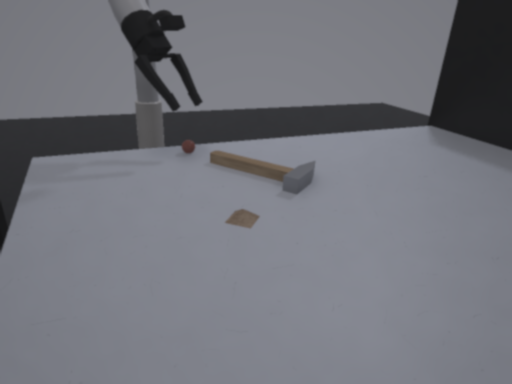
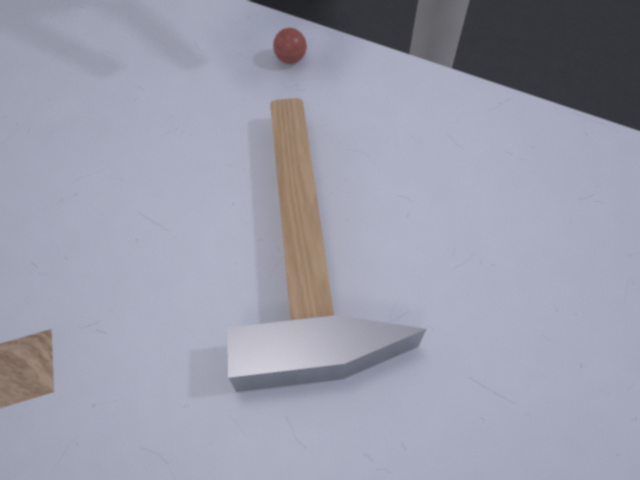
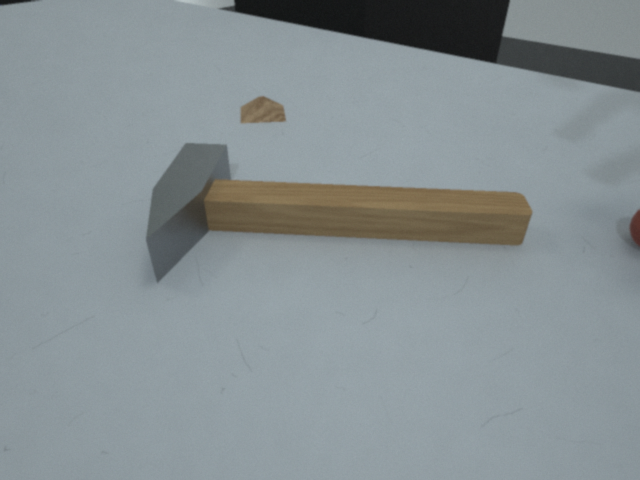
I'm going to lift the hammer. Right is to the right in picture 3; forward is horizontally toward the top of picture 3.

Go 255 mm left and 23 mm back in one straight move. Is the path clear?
Yes.
